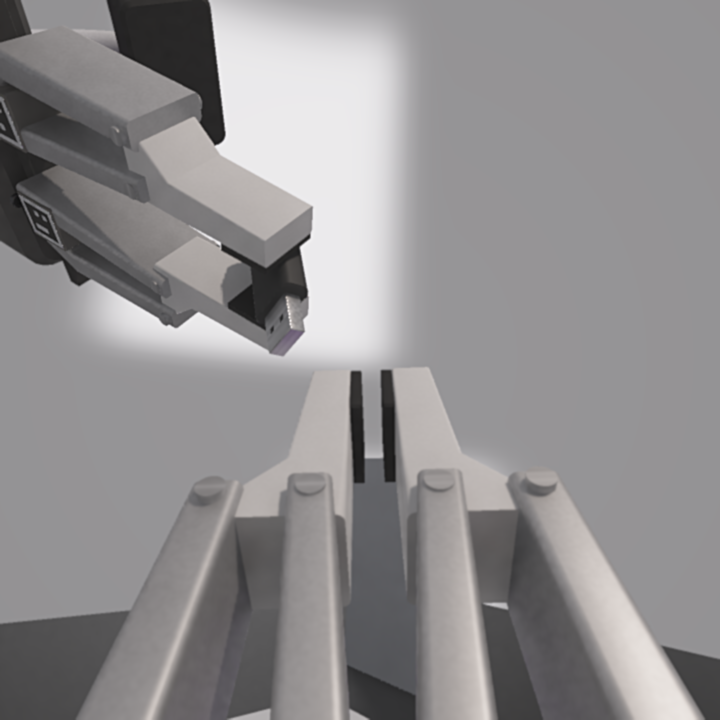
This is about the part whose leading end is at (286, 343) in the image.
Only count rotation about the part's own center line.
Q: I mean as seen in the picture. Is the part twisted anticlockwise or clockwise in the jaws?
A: clockwise

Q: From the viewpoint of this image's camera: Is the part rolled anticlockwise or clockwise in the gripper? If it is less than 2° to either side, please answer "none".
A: clockwise

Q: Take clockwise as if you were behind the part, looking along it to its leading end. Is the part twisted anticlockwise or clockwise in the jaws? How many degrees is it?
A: anticlockwise, 27.6°

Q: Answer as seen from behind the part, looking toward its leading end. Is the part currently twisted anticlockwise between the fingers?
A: yes
